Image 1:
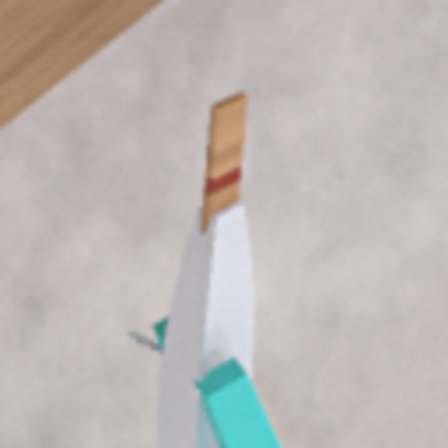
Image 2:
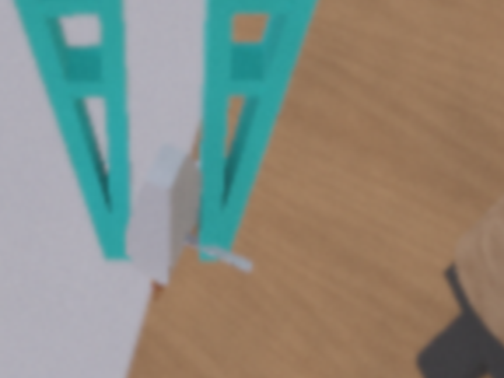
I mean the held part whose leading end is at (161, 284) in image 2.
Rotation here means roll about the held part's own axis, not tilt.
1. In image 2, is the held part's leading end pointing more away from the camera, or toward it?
Away
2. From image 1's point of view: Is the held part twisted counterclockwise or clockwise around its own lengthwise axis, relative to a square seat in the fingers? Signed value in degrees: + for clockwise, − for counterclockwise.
-26
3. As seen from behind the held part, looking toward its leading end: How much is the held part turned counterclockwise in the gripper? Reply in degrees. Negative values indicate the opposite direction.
-26
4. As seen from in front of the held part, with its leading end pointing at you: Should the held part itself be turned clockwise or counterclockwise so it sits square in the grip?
Clockwise
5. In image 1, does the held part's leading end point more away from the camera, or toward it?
Toward
